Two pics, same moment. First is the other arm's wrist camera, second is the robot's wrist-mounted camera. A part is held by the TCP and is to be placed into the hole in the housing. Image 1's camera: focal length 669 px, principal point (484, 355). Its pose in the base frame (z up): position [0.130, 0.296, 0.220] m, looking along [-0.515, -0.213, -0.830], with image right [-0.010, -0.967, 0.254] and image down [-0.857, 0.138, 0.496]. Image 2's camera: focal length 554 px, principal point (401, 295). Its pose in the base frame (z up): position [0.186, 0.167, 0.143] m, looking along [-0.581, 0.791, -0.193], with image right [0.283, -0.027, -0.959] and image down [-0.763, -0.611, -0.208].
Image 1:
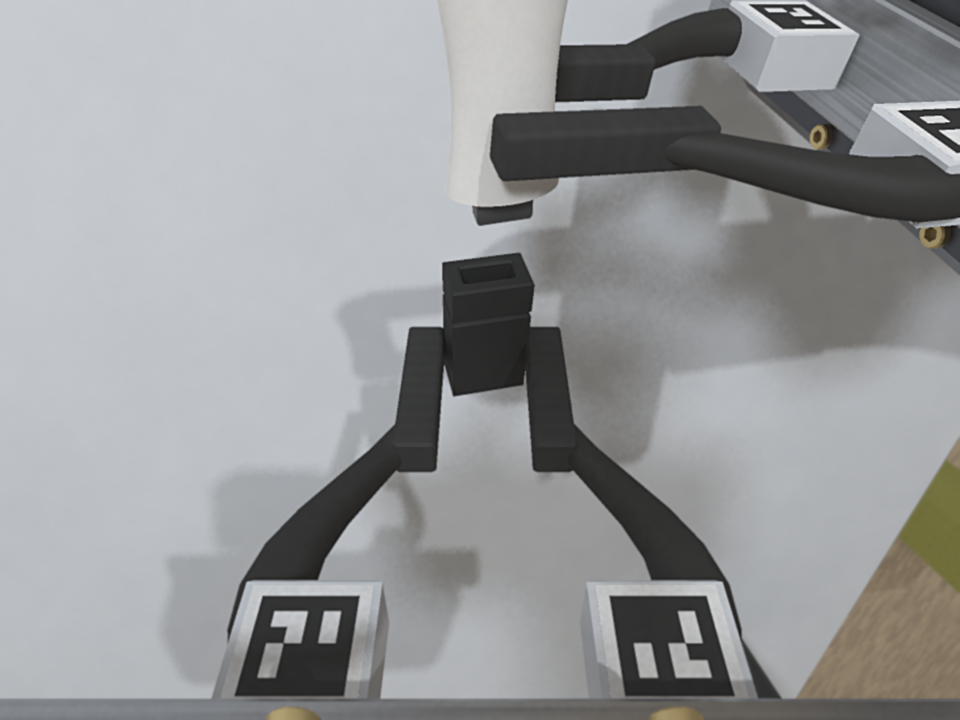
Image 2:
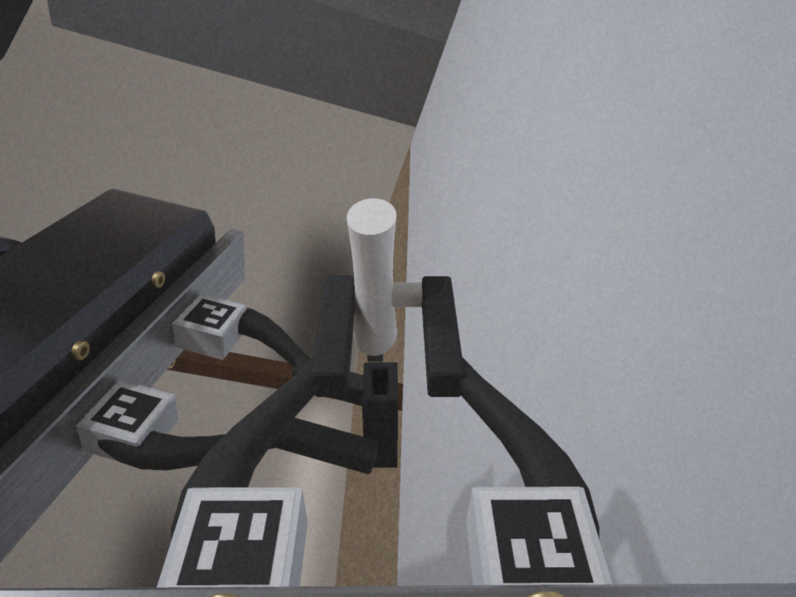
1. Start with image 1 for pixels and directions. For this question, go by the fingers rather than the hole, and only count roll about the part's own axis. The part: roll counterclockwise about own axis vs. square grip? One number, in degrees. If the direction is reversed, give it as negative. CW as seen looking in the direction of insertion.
-1

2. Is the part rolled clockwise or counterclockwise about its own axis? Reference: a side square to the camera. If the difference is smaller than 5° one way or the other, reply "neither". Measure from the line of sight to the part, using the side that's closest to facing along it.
Counterclockwise

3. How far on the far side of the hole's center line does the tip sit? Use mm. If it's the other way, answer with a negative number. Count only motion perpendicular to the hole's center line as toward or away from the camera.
-0.4

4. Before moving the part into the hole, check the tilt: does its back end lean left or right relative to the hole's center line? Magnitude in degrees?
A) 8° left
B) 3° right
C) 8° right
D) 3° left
D

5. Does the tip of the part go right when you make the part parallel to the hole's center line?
No

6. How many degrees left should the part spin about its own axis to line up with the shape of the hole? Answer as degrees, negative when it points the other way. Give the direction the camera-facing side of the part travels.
-1

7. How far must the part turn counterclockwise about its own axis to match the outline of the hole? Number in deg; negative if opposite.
1

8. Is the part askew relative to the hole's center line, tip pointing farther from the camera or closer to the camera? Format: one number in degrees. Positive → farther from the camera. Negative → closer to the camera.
1
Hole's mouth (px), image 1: (487, 271)
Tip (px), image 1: (502, 215)
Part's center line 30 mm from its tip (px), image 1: (503, 20)
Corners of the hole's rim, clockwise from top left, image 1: (458, 267), (510, 260), (517, 275), (463, 283)
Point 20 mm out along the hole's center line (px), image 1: (492, 169)
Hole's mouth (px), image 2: (380, 380)
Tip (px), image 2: (376, 350)
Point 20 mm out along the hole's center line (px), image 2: (379, 320)
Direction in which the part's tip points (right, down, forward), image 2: [0.00, 0.84, 0.55]
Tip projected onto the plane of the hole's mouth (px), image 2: (376, 385)
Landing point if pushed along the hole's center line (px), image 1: (498, 273)
